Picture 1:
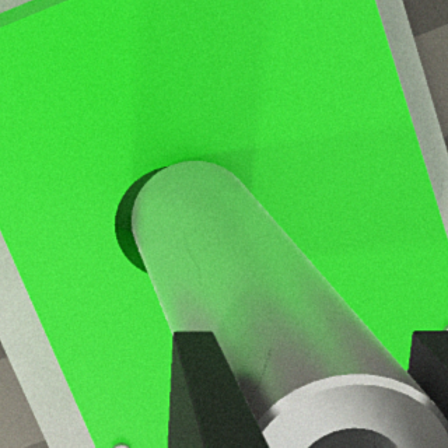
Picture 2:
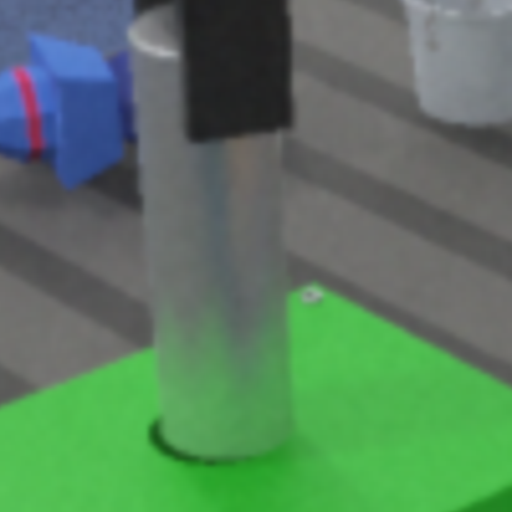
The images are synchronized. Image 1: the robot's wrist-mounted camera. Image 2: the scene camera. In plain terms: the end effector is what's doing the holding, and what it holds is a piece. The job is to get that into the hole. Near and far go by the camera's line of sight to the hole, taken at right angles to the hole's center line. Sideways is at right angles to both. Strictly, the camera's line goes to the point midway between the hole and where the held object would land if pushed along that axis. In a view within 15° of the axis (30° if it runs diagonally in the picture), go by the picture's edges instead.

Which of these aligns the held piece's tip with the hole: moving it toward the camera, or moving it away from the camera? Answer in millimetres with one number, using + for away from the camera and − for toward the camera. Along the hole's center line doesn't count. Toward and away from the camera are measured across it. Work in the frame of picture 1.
+0.1
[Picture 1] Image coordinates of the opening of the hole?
(174, 223)
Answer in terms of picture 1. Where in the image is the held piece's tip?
(192, 218)
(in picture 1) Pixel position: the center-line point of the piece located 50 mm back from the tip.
(260, 331)
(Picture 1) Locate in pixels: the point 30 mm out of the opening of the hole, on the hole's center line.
(206, 281)
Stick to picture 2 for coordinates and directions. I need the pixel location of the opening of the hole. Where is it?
(215, 430)
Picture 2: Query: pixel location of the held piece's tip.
(228, 425)
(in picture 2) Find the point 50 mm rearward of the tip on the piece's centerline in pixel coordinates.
(213, 199)
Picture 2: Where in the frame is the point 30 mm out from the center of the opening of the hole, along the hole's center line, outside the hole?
(206, 299)
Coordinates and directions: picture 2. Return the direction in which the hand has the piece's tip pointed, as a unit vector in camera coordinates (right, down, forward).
[0.00, 0.80, 0.60]
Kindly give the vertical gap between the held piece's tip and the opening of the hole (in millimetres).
2.6 mm
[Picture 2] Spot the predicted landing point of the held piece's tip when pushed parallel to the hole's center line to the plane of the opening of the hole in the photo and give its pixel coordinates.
(229, 436)
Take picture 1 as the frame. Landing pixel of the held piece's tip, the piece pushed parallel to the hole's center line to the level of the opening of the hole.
(189, 214)
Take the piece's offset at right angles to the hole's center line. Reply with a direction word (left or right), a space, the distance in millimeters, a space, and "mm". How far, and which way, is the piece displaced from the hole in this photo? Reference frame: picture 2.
right 2.8 mm
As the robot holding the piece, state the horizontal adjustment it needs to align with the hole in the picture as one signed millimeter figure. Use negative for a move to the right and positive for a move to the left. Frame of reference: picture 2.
+2.8 mm
